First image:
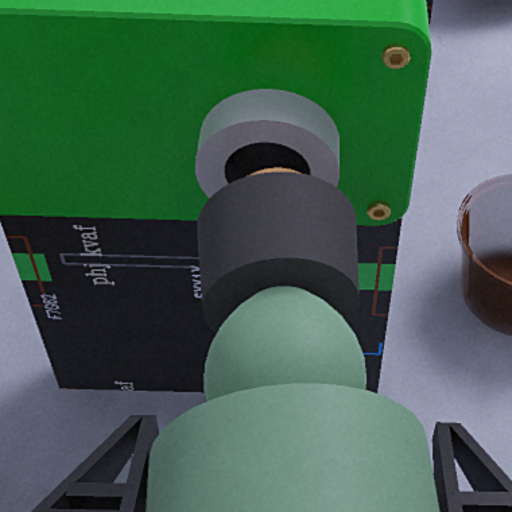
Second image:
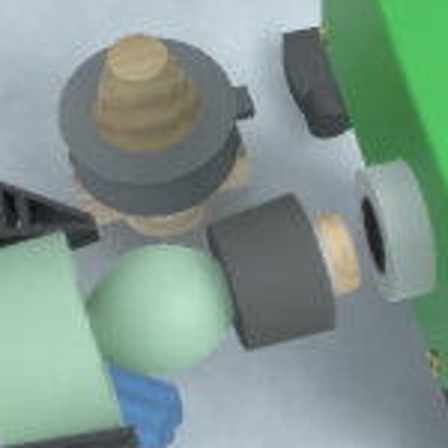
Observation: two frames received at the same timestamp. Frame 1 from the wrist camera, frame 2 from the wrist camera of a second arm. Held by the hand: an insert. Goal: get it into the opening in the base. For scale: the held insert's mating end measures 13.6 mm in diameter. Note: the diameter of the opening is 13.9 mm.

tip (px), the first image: (275, 197)
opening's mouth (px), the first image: (267, 173)
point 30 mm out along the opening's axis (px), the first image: (254, 332)
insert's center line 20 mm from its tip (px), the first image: (281, 302)
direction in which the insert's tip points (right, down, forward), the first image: [-0.09, -0.70, 0.71]
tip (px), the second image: (345, 250)
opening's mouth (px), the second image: (373, 235)
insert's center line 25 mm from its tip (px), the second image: (202, 296)
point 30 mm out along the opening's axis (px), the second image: (199, 275)
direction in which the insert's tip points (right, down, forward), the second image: [0.93, -0.29, 0.23]
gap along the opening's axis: 5.4 mm
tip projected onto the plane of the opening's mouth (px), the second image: (376, 242)
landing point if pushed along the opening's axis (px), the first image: (277, 172)

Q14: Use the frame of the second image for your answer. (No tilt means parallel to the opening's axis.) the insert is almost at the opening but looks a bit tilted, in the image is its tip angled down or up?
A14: its tip is angled up.

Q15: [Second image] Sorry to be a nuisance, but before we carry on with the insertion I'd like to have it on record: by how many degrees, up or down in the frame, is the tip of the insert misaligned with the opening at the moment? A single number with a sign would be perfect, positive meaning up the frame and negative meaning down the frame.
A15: +5°

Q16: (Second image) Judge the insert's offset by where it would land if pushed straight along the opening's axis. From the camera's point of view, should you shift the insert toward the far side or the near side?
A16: The far side

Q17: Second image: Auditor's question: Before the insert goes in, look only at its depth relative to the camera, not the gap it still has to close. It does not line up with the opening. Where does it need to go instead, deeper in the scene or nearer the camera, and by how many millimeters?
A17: Deeper in the scene, 1.0 mm

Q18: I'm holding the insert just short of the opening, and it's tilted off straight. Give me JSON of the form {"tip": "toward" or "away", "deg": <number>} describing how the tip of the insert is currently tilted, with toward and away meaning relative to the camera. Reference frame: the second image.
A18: {"tip": "away", "deg": 3}

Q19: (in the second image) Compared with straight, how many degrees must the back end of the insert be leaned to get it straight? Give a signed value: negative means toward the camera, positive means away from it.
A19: +3°

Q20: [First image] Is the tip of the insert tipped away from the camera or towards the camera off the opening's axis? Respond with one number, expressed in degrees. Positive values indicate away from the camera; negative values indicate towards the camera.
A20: 1
